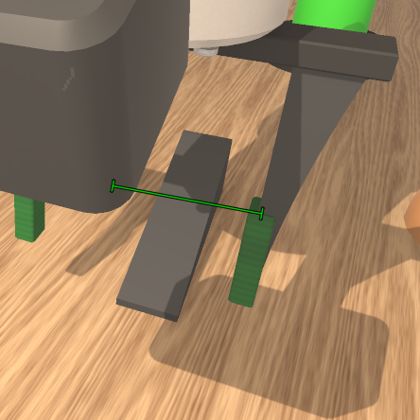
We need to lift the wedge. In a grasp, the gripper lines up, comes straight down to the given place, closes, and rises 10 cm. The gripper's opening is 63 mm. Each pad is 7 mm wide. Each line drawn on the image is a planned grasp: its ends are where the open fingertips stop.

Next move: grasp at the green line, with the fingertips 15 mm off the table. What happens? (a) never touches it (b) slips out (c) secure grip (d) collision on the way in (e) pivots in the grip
c
